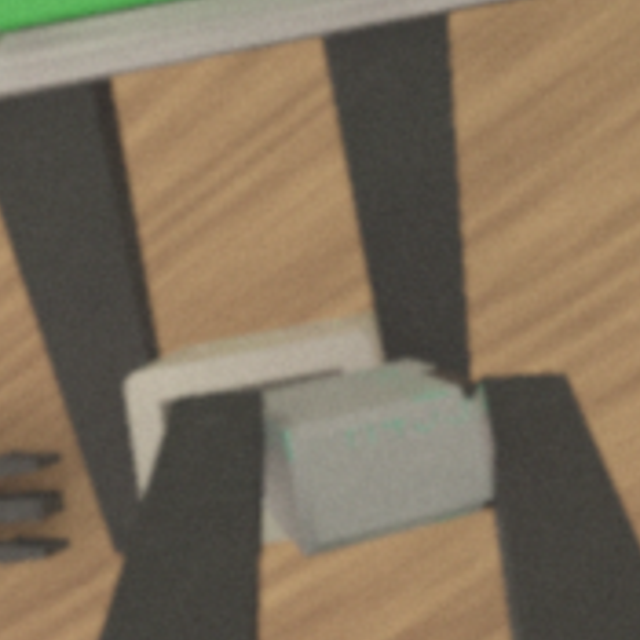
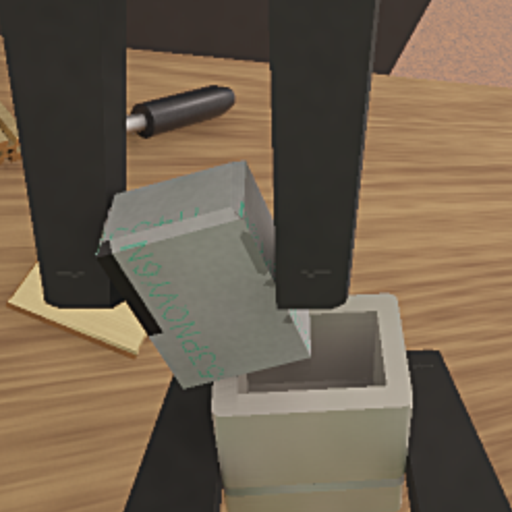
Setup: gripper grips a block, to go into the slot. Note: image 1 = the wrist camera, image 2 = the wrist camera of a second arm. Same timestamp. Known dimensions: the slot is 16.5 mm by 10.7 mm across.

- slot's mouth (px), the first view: [261, 445]
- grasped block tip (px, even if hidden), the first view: [334, 428]
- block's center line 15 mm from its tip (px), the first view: [374, 453]
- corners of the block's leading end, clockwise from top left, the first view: [254, 404], [397, 371], [412, 451], [268, 487]
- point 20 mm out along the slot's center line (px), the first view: [221, 494]
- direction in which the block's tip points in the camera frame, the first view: [-0.26, 0.18, 0.95]
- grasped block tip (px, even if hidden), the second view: [250, 346]
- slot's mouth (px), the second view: [310, 350]
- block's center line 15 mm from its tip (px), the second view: [200, 254]
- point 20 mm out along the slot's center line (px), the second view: [308, 222]
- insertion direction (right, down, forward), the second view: [-0.02, 0.81, 0.59]
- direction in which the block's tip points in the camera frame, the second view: [0.27, 0.78, 0.56]
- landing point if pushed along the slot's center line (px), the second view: [251, 357]
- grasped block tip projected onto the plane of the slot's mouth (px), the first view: [336, 424]
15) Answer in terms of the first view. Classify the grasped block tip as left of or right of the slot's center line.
right
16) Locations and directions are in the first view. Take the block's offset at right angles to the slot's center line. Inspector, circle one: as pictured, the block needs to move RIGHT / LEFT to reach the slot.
Left
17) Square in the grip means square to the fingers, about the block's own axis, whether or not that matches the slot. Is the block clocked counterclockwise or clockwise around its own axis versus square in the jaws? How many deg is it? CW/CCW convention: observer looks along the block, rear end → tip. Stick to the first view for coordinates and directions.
8° counterclockwise
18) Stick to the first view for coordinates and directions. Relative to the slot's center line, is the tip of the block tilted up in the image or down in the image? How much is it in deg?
2° down
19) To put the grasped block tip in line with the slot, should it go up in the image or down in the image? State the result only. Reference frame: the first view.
down
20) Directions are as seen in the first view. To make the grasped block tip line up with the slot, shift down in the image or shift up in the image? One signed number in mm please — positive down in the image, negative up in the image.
1.8
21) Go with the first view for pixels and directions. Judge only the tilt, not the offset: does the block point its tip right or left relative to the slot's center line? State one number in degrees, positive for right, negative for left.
-17
